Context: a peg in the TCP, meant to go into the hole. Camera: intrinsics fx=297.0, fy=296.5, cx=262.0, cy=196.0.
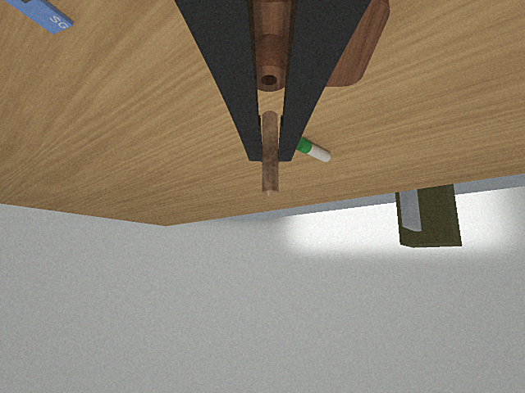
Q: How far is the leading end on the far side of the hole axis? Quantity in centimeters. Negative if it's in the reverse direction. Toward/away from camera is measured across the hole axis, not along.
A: -0.55
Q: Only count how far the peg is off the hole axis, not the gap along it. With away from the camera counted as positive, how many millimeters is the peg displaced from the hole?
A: -5.5 mm
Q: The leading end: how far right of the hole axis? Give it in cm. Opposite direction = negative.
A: 0.07
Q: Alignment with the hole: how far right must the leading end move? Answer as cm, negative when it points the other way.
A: -0.07
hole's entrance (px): (268, 80)
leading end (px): (269, 114)
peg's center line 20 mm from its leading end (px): (270, 154)
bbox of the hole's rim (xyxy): [260, 74, 277, 85]
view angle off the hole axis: 54°
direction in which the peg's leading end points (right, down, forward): [0.00, -0.97, 0.24]
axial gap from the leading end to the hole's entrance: 2.19 cm
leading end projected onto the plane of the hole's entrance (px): (270, 73)
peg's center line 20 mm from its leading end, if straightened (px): (269, 154)
